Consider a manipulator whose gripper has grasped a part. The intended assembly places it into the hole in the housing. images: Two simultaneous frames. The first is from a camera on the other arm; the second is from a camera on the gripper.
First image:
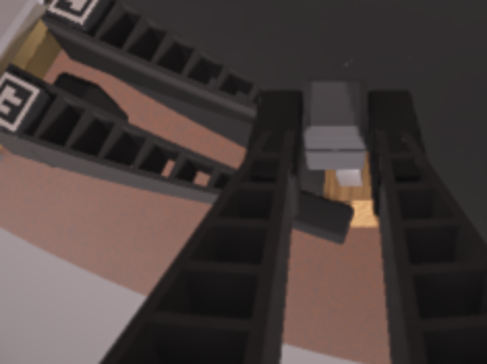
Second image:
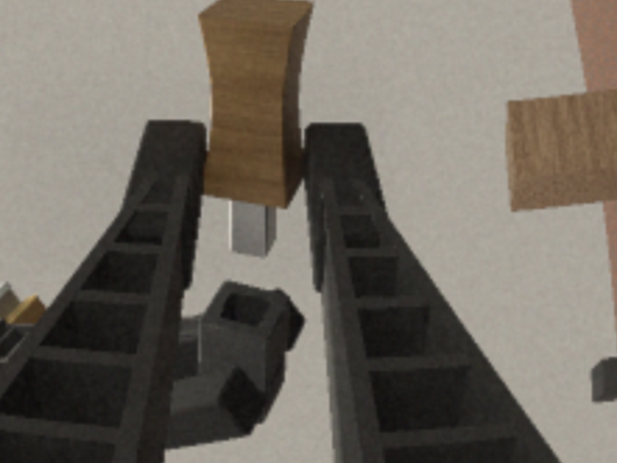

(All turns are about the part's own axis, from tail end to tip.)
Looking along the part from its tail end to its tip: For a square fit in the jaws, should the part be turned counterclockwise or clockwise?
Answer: Counterclockwise
